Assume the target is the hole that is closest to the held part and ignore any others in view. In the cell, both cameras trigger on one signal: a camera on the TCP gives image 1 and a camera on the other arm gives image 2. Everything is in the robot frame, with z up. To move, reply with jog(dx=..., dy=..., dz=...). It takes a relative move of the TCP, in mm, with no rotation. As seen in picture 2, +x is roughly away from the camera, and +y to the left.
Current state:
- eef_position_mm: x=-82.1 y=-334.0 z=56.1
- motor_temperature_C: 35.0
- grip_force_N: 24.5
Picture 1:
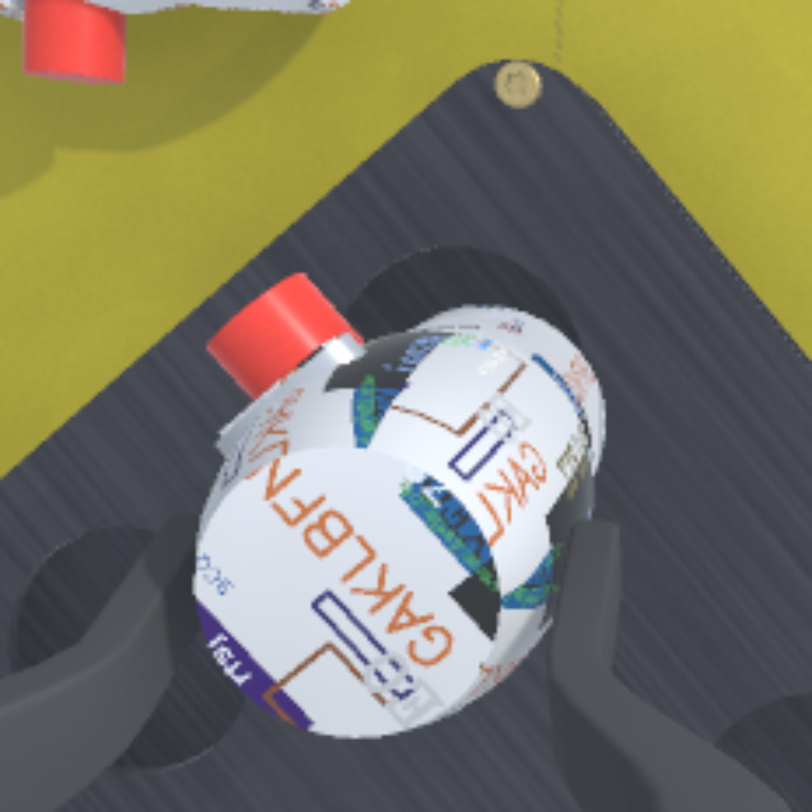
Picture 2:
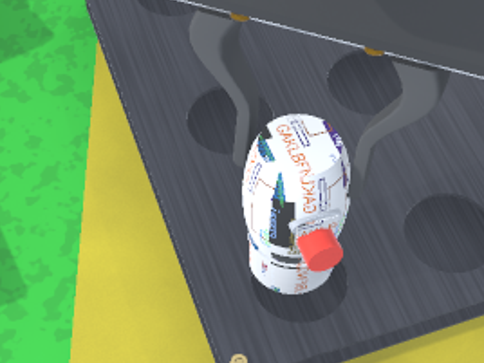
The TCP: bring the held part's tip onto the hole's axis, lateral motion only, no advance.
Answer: jog(dx=-6.2, dy=-2.5, dz=0.0)
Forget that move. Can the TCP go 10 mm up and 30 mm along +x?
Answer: jog(dx=30.0, dy=0.0, dz=10.0)
